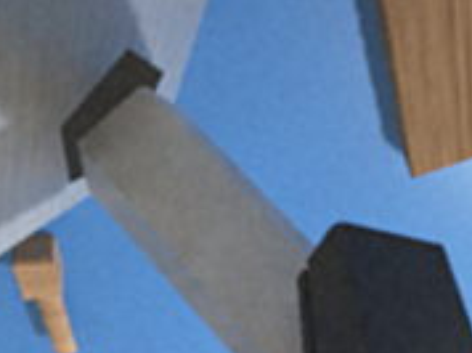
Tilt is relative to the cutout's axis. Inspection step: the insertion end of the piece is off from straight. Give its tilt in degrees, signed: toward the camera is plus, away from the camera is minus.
-8°
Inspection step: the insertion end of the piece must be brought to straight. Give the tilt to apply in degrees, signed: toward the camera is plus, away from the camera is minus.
8°
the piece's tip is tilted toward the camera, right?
no
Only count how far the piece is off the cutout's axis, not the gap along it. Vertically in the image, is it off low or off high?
Low
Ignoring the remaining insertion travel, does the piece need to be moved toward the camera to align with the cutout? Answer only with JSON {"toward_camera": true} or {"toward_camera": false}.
{"toward_camera": true}
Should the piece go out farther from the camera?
No
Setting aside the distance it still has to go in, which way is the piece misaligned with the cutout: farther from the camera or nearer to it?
Farther
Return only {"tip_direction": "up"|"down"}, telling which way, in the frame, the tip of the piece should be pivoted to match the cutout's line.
{"tip_direction": "down"}
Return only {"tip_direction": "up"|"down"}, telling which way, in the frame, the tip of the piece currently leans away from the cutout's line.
{"tip_direction": "up"}
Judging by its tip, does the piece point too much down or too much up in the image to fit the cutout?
up
